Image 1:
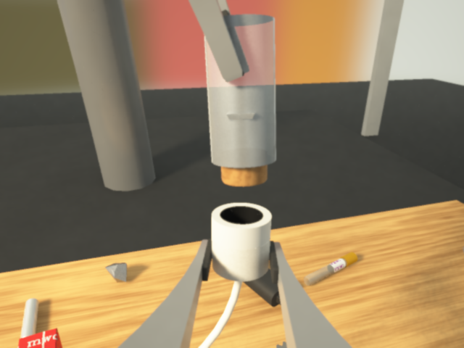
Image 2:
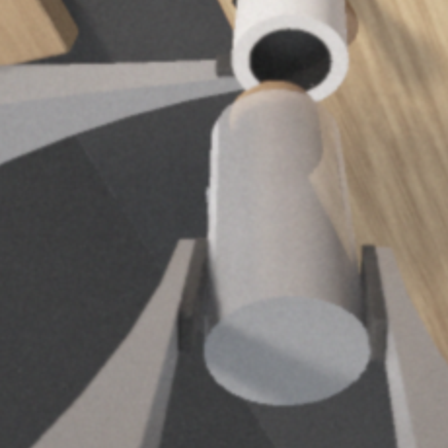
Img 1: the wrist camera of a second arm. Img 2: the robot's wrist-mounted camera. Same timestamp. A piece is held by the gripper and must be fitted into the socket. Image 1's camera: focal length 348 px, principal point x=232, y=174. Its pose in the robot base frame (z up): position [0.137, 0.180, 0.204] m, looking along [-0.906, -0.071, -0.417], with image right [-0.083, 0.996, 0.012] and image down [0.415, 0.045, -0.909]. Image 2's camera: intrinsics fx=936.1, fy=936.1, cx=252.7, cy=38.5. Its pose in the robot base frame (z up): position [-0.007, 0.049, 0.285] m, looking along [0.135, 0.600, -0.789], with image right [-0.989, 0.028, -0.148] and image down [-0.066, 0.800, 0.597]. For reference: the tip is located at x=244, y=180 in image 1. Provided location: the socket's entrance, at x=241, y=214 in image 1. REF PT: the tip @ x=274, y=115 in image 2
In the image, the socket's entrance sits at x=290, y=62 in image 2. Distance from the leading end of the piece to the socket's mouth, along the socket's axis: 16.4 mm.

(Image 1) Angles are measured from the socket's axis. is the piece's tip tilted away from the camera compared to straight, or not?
no
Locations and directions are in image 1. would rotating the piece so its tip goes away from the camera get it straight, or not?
yes
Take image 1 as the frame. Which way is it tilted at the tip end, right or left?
right
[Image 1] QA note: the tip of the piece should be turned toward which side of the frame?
Left
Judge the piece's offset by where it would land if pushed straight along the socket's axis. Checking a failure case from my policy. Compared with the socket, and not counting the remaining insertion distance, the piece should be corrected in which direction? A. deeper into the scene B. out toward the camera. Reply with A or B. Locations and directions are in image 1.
A
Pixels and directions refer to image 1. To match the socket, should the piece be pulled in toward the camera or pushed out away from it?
Pushed out
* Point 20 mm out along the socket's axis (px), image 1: x=242, y=169
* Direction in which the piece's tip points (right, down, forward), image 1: [0.04, 0.97, 0.26]
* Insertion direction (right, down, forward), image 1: [-0.01, 0.95, 0.32]
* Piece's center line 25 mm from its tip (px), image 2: x=279, y=200
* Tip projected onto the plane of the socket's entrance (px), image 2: x=276, y=65
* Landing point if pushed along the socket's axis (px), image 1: x=243, y=217
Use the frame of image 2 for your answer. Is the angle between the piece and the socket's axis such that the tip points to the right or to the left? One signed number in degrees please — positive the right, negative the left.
-3
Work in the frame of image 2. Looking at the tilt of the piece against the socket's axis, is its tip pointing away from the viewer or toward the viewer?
Away
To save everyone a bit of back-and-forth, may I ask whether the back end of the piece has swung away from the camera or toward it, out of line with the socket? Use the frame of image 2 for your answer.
Toward
